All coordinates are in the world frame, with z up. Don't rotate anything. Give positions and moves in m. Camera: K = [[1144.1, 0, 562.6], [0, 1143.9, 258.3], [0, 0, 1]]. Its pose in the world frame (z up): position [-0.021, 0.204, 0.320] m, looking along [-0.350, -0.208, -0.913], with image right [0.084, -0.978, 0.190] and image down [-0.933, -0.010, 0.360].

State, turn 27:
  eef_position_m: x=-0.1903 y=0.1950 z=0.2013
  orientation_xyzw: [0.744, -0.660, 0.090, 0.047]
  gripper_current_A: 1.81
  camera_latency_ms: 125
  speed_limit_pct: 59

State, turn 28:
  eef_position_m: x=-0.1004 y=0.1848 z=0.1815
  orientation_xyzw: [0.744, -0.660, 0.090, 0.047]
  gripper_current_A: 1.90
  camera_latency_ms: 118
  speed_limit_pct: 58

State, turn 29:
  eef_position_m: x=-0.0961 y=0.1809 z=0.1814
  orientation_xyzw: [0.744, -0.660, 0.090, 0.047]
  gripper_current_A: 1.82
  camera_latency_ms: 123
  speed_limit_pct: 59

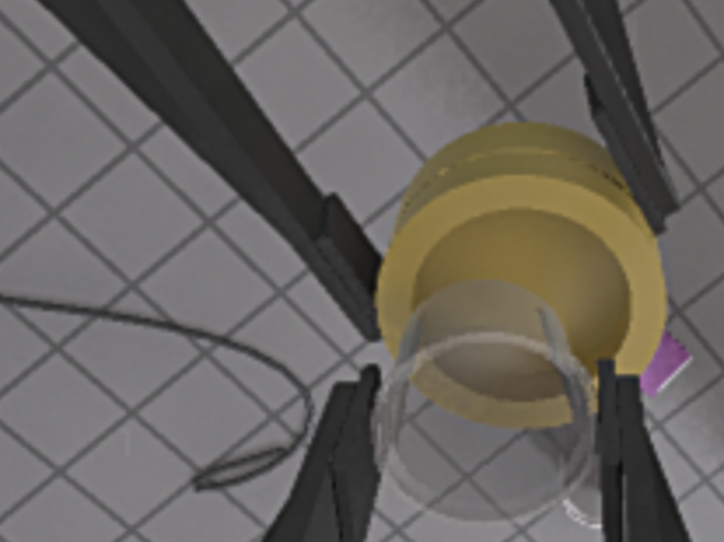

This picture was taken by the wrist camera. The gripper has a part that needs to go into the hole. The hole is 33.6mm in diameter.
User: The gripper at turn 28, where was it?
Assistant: x=-0.1004 y=0.1848 z=0.1815
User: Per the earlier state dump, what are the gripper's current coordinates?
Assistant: x=-0.0961 y=0.1809 z=0.1814
